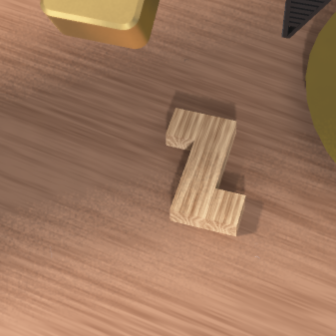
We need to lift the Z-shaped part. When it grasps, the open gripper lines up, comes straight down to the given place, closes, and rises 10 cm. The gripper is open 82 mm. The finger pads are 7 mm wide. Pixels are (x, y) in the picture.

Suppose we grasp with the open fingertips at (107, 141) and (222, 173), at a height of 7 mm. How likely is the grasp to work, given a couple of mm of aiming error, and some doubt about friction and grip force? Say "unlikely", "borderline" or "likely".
borderline
